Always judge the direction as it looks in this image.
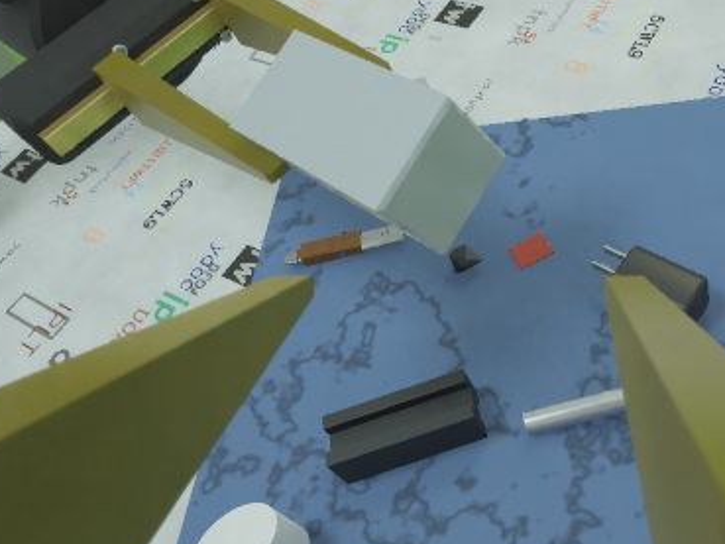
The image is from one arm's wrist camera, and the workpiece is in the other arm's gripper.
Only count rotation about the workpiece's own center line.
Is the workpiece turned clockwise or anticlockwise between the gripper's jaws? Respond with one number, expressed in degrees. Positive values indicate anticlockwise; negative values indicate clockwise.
17
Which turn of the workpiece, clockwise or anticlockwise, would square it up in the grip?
clockwise
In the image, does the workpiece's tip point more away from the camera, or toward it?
toward
